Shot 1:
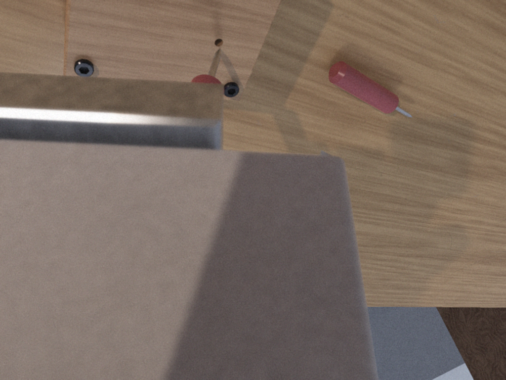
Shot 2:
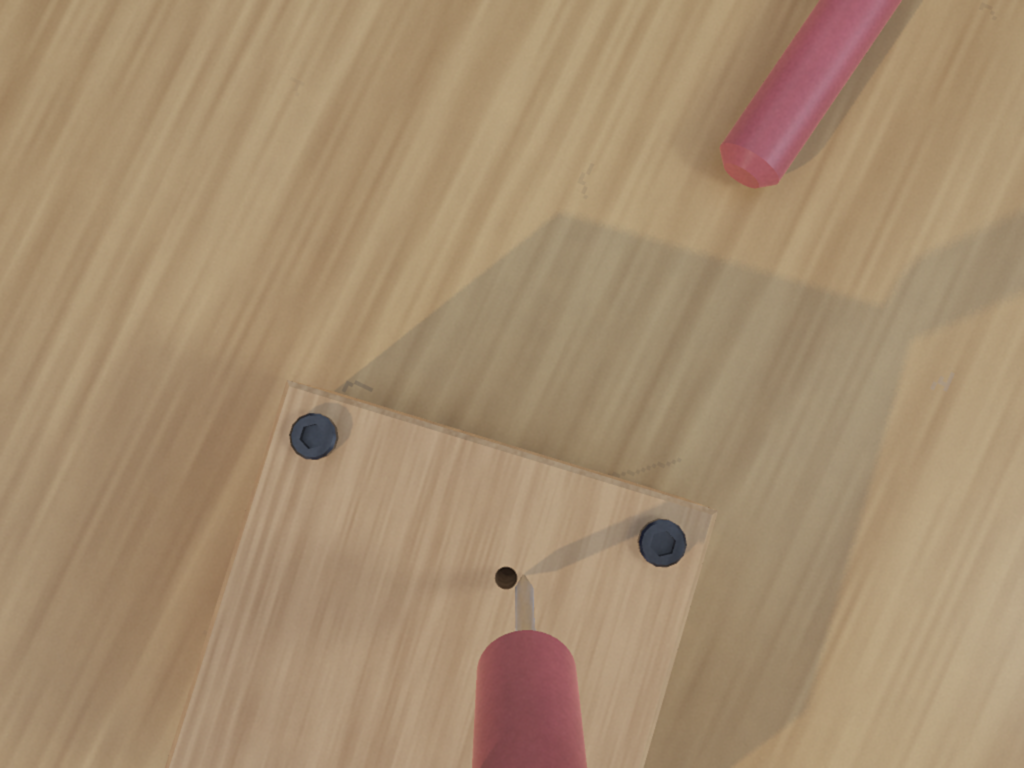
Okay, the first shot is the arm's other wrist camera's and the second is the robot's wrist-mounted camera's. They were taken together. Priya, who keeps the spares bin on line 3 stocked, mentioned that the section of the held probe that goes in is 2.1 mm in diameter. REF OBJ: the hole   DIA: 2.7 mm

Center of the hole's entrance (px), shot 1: (218, 42)
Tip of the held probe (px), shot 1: (219, 48)
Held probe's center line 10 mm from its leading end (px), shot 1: (213, 68)
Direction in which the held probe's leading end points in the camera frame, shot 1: [0.14, -0.78, 0.61]
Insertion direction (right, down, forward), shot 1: [-0.24, -0.77, 0.60]
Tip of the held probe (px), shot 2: (523, 575)
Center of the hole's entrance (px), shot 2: (506, 578)
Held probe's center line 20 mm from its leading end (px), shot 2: (526, 676)
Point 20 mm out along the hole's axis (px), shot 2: (500, 606)
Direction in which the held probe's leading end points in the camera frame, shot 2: [0.00, -0.32, 0.95]
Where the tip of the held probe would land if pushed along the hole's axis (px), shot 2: (523, 575)
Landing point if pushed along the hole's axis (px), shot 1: (219, 48)

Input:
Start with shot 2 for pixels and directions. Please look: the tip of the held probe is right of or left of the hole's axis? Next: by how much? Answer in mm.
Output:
2.1 mm right

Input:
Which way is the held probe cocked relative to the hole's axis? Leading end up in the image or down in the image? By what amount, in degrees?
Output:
22 deg up

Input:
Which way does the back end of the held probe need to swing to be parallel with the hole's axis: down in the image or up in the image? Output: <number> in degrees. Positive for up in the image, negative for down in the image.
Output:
22

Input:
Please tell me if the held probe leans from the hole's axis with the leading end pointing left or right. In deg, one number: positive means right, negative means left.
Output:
-1

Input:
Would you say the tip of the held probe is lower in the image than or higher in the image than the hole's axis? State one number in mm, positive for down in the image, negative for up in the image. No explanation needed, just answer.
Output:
-0.3
